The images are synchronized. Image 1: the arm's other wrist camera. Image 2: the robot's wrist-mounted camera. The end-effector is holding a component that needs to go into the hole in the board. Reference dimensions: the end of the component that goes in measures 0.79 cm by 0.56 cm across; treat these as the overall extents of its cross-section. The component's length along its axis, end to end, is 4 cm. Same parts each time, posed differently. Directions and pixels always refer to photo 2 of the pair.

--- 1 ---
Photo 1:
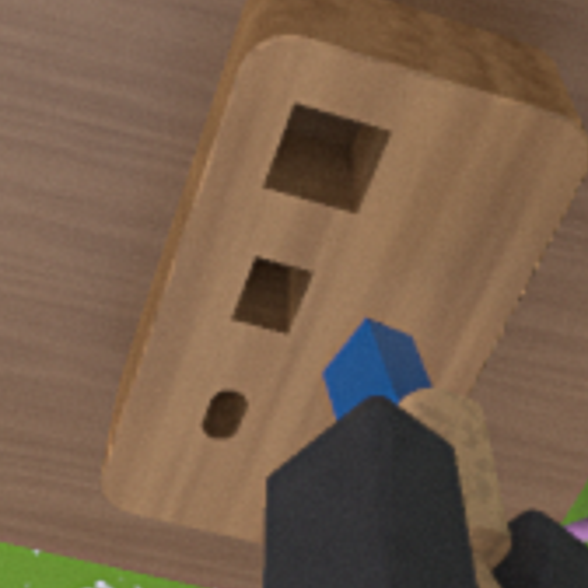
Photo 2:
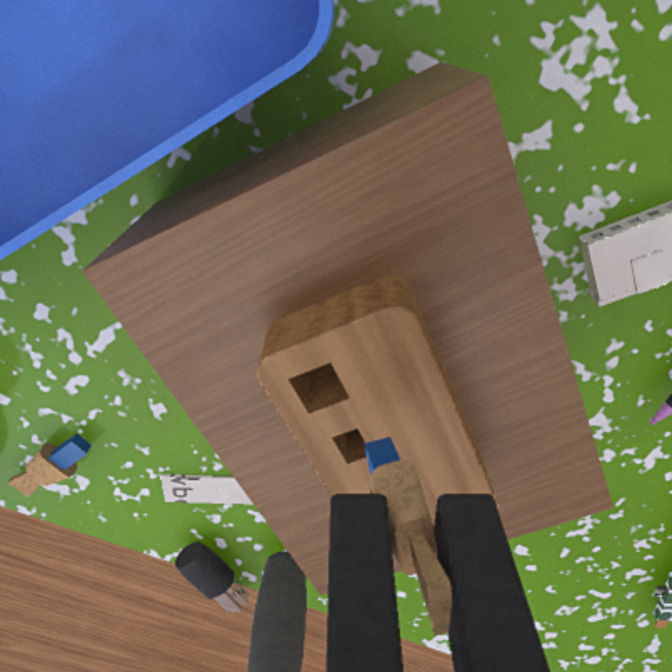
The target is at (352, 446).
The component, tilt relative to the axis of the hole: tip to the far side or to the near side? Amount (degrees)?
Far side, 4 deg
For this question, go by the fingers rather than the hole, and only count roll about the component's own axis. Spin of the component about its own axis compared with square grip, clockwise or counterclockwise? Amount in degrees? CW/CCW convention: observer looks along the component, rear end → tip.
Counterclockwise, 10 deg
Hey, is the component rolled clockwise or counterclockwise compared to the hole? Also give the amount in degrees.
Clockwise, 15 deg
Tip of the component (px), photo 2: (379, 454)
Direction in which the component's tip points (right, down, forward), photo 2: [-0.17, -0.42, 0.89]

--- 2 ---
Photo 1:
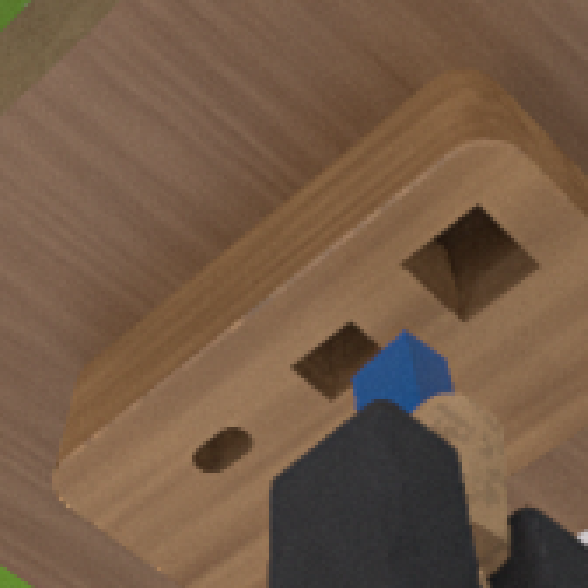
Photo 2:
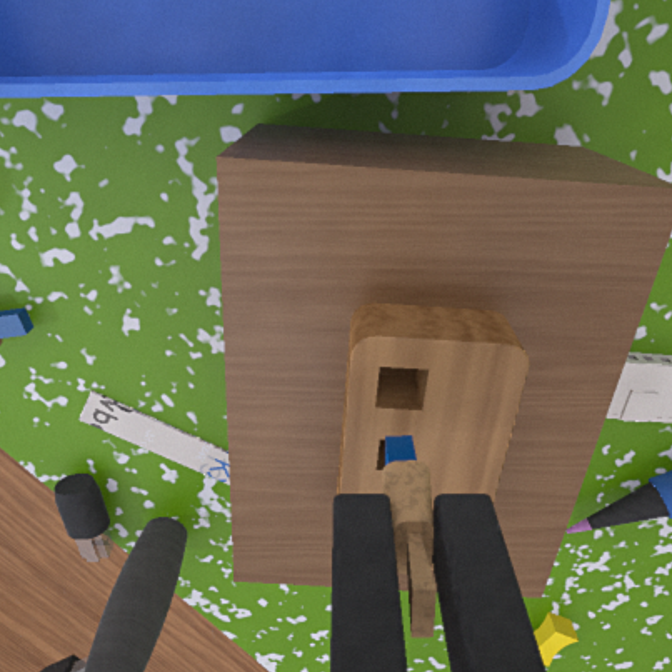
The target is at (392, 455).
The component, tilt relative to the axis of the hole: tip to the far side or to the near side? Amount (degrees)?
Far side, 1 deg
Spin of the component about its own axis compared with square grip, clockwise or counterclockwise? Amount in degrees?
Counterclockwise, 2 deg
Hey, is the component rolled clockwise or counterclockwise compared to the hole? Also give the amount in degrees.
Counterclockwise, 6 deg
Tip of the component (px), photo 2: (398, 450)
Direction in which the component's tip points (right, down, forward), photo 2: [0.00, -0.46, 0.89]
